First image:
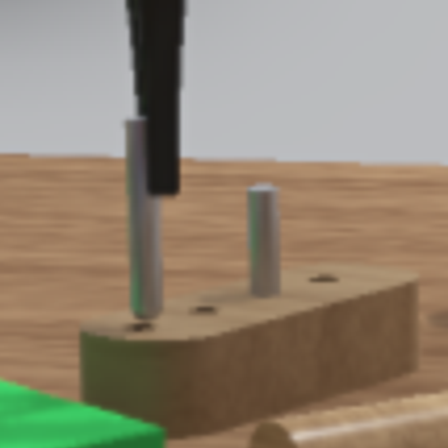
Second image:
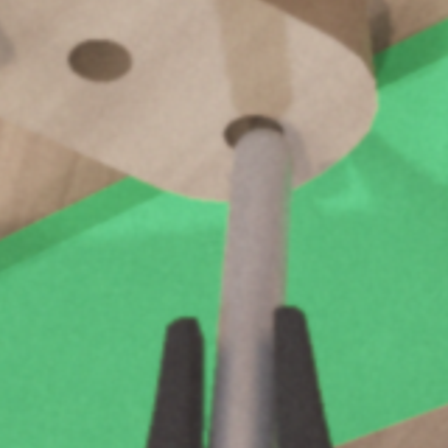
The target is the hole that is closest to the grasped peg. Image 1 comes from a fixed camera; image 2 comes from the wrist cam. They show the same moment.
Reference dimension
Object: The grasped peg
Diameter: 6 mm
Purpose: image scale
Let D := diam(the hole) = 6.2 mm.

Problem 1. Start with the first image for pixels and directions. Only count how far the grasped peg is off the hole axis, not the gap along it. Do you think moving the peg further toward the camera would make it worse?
Yes
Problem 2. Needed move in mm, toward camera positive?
-1.2 mm
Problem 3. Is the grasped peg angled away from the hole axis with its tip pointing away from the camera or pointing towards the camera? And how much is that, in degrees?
4.5° towards
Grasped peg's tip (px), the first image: (147, 321)
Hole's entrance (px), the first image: (139, 327)
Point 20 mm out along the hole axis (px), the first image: (137, 218)
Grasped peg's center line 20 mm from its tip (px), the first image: (144, 211)
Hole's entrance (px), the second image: (253, 134)
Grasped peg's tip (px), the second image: (265, 135)
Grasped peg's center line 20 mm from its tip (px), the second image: (252, 312)
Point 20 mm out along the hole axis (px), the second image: (257, 307)
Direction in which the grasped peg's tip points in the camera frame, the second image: [0.05, -0.66, 0.75]
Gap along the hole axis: 1.3 mm
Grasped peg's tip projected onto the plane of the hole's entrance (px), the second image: (264, 125)
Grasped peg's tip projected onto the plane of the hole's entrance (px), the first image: (147, 328)
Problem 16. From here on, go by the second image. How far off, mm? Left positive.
-1.1 mm
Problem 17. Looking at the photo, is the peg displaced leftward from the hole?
No
